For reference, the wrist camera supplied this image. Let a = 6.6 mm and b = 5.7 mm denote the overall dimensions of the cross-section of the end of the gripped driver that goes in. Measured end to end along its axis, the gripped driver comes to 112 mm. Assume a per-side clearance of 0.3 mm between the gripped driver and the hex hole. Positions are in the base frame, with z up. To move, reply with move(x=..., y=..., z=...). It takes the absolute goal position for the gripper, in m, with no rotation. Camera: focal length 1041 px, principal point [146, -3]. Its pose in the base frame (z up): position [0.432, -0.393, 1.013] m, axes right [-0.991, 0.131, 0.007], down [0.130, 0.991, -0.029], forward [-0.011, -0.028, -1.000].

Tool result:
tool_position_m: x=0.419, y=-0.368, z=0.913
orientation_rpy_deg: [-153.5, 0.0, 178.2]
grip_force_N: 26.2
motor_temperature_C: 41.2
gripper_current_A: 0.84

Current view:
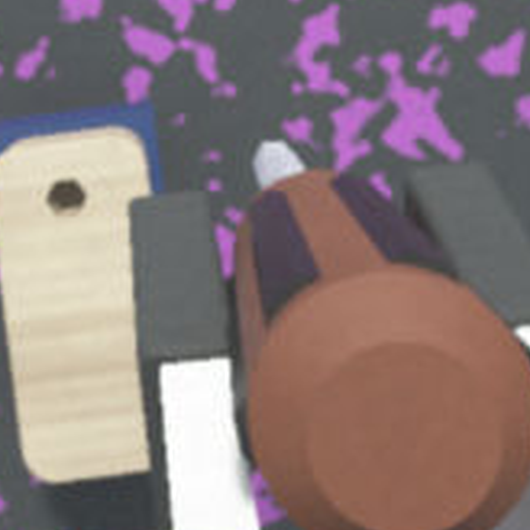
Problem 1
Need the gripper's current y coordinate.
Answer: -0.368
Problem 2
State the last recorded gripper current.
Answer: 0.84 A
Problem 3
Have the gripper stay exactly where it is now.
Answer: move(x=0.419, y=-0.368, z=0.913)
